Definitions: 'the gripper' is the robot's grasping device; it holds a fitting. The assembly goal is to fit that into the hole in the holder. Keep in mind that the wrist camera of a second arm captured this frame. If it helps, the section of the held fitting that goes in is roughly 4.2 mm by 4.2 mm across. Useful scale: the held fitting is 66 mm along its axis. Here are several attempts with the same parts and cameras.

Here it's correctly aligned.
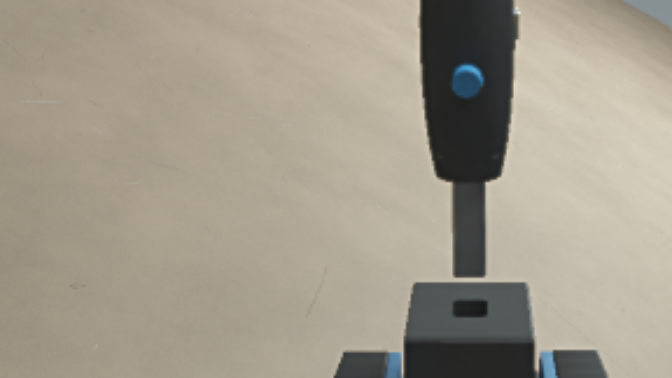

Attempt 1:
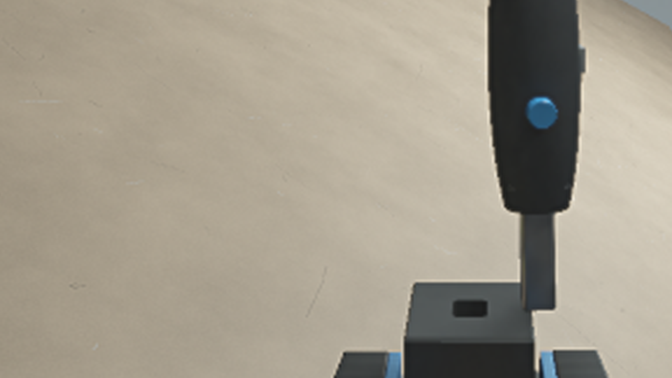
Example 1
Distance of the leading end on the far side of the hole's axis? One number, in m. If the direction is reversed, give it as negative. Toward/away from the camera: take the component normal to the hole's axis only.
0.0006

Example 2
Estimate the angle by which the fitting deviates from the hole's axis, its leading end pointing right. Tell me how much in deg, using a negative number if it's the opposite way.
1

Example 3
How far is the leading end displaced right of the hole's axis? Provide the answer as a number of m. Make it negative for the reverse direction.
0.0087
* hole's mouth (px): (470, 308)

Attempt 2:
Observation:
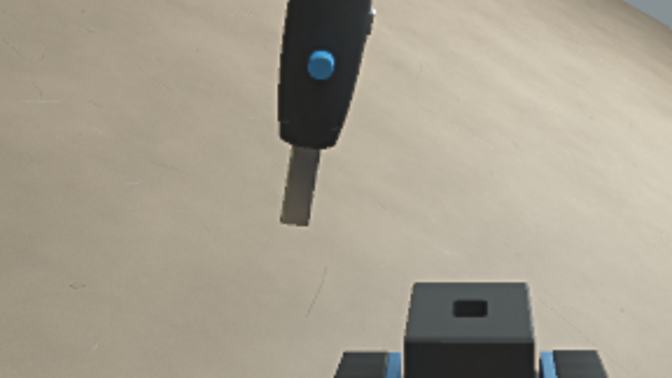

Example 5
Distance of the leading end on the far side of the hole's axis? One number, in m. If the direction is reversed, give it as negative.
0.0214

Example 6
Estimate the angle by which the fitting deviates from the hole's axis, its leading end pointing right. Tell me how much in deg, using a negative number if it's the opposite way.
-12

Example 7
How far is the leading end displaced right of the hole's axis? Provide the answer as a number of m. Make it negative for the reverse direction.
-0.0233
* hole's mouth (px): (470, 308)
